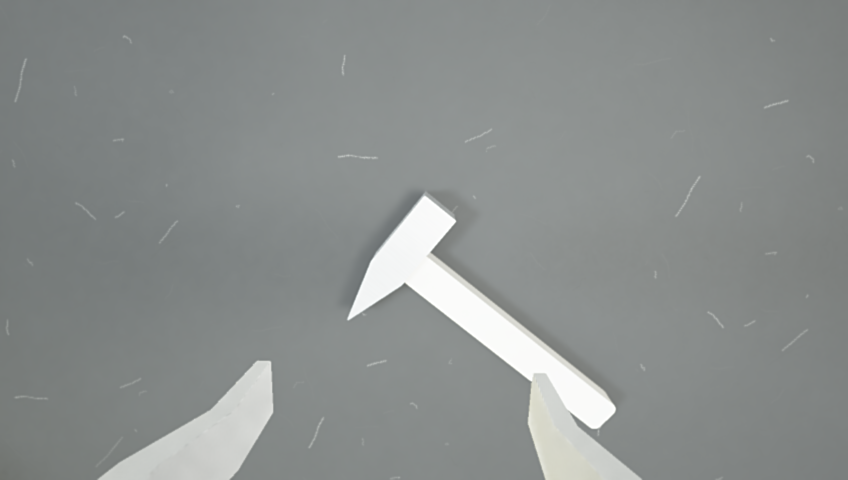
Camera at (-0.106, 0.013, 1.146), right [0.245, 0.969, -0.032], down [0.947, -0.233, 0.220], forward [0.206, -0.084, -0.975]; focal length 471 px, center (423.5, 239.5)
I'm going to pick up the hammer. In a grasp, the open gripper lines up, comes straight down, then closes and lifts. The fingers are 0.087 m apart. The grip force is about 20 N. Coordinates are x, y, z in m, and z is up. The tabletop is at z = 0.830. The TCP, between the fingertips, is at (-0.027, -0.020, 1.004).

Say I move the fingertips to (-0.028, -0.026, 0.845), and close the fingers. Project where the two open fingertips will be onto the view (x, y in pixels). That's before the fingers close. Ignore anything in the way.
(345, 263) and (476, 268)

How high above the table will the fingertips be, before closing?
0.015 m

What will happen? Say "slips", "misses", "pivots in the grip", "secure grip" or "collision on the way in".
secure grip

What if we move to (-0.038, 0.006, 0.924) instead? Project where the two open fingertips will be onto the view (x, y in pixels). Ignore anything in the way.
(370, 272) and (548, 279)

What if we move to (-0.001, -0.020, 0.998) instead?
(299, 442) and (541, 454)

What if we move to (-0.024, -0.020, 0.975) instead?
(299, 357) and (518, 366)

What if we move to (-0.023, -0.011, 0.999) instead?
(304, 384) and (556, 395)

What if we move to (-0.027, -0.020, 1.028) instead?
(242, 432) and (546, 446)

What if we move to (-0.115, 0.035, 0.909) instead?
(389, 102) and (570, 107)
